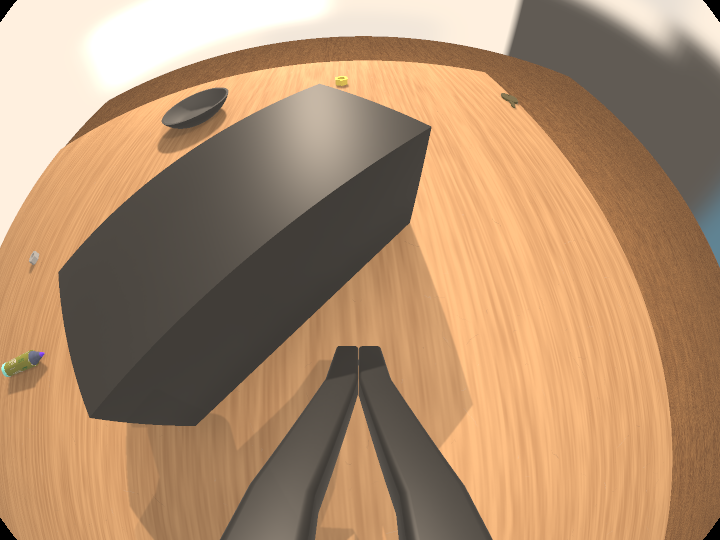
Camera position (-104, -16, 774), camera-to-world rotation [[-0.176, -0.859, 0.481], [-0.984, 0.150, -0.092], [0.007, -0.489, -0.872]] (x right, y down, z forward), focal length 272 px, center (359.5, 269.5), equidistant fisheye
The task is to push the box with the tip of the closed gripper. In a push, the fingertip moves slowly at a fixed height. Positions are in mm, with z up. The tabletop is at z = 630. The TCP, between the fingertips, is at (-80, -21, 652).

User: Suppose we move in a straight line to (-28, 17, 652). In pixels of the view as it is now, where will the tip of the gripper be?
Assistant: (272, 269)

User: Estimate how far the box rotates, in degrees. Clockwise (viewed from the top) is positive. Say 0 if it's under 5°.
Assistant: 0

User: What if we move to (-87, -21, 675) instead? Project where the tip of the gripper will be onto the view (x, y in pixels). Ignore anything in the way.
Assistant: (363, 361)

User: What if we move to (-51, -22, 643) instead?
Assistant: (351, 303)

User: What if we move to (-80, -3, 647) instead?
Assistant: (321, 363)

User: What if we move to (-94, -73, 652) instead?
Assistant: (472, 360)

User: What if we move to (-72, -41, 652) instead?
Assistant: (396, 330)

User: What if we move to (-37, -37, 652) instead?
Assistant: (375, 268)
